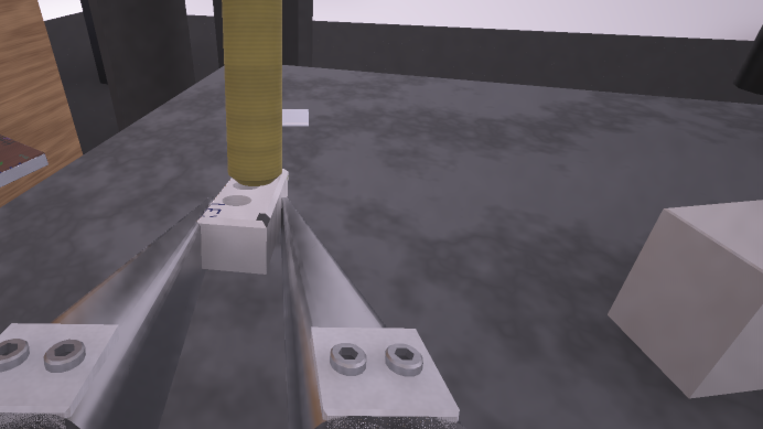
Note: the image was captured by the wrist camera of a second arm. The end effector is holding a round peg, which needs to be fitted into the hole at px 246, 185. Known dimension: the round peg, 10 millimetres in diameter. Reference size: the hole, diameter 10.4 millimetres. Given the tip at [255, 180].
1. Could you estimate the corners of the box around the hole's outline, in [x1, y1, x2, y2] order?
[233, 181, 259, 189]
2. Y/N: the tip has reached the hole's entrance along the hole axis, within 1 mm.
no
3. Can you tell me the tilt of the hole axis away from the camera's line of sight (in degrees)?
71°
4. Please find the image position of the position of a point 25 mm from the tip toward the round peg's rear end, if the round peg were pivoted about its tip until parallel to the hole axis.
[255, 40]
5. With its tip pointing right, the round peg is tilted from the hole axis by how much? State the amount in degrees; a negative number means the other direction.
1
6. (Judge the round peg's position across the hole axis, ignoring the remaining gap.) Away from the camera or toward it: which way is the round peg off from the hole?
toward
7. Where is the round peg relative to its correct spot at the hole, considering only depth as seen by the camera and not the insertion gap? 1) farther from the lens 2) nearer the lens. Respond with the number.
2
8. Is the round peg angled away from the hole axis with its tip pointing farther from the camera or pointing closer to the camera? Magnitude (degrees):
farther, 1°
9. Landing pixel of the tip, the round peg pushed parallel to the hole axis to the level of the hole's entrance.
[254, 312]
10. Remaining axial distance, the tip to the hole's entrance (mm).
28.2 mm
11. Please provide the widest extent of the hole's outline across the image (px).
27 px
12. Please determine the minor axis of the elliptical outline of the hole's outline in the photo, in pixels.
9 px
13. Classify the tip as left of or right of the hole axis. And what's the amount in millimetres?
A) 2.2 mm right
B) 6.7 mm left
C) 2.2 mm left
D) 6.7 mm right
A
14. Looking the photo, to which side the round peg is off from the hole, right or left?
Right
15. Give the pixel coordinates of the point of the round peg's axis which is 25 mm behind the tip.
[252, 40]
